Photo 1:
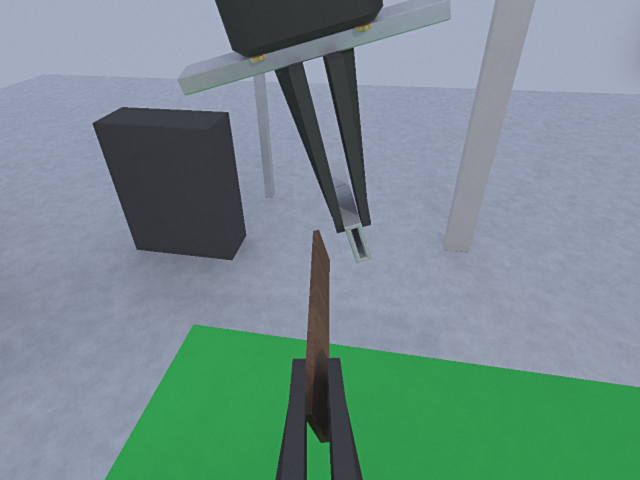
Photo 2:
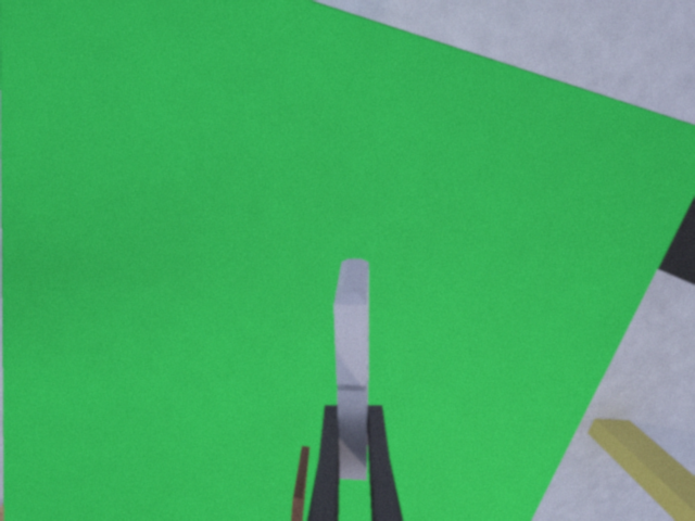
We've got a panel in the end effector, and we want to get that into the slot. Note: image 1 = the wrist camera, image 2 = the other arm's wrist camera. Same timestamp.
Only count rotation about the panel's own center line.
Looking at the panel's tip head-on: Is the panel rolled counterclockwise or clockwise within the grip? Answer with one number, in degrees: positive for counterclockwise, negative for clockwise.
-15
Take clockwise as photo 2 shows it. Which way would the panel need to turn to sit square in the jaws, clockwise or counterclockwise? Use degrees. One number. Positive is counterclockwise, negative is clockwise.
15
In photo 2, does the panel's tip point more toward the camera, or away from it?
toward
